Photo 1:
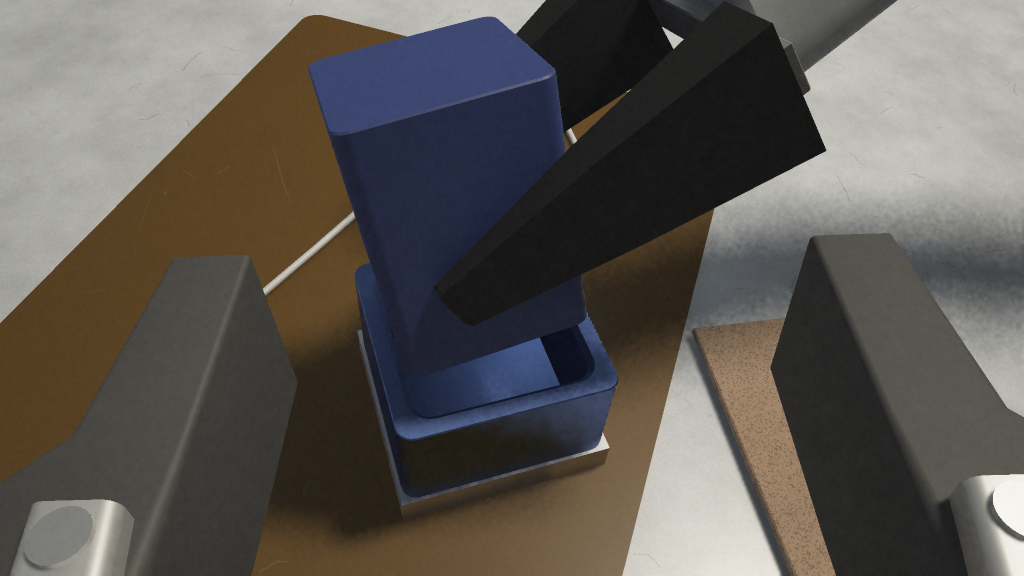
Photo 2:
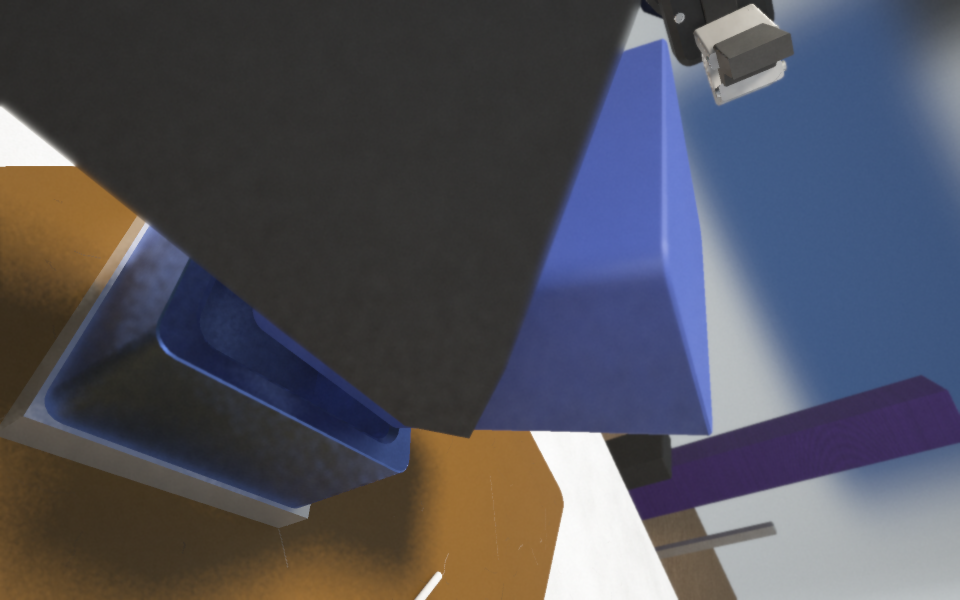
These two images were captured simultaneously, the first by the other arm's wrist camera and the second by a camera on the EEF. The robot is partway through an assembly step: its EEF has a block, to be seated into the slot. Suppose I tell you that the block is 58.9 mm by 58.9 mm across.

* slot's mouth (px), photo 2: (330, 302)
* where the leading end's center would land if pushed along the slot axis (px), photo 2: (336, 307)
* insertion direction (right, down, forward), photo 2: [-0.84, 0.40, 0.37]
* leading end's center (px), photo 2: (373, 287)
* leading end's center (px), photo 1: (476, 298)

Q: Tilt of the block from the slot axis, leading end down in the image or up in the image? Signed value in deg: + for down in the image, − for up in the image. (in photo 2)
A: -16
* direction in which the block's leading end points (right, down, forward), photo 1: [0.16, 0.79, 0.59]

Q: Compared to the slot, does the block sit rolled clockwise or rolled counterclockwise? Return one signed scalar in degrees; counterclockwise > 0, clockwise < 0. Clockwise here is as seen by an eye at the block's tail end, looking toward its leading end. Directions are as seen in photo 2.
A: 0
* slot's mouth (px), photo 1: (481, 323)
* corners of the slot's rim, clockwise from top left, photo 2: (268, 165), (404, 286), (393, 443), (198, 332)

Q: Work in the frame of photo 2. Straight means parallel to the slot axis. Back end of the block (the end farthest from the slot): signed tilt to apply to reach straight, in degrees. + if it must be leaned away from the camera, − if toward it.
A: 9°
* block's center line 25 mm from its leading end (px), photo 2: (452, 276)

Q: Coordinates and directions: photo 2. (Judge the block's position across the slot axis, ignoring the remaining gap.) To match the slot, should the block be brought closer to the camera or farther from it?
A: Closer

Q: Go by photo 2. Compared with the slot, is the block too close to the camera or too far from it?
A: Too far
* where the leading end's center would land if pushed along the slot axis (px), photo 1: (475, 324)
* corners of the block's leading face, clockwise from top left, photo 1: (375, 279), (530, 231), (592, 321), (408, 382)
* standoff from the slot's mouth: 0.0139 m
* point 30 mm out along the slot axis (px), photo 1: (484, 265)
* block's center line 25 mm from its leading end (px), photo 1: (461, 236)
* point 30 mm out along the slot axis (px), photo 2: (415, 257)
